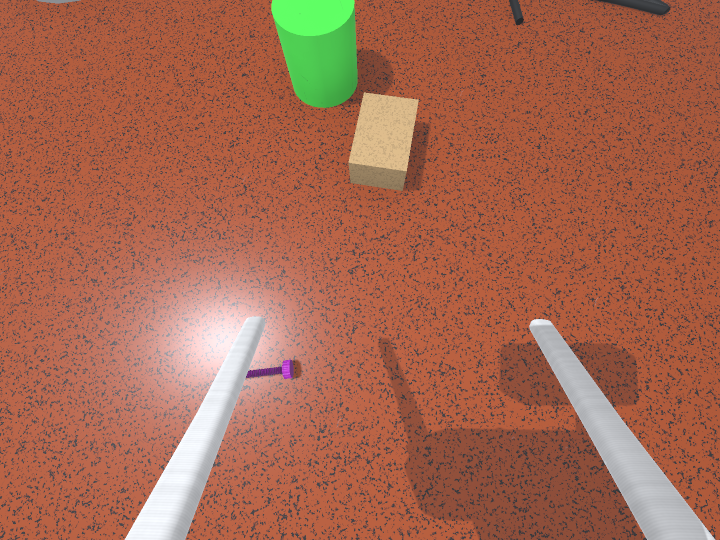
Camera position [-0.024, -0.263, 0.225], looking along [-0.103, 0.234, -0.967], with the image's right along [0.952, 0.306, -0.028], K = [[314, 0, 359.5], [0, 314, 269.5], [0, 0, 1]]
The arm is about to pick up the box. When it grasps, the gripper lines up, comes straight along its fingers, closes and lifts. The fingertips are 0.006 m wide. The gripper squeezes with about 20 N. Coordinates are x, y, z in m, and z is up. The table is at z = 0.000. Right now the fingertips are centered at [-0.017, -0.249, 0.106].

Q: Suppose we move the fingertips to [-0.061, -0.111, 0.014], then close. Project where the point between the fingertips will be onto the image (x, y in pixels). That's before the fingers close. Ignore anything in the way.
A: [381, 144]

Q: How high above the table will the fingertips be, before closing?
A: 0.014 m

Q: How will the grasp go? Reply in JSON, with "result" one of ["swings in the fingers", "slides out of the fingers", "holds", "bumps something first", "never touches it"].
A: {"result": "holds"}

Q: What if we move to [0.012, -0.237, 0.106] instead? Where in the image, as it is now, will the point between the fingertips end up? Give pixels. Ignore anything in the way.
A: [480, 314]

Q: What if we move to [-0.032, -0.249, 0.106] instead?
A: [359, 311]
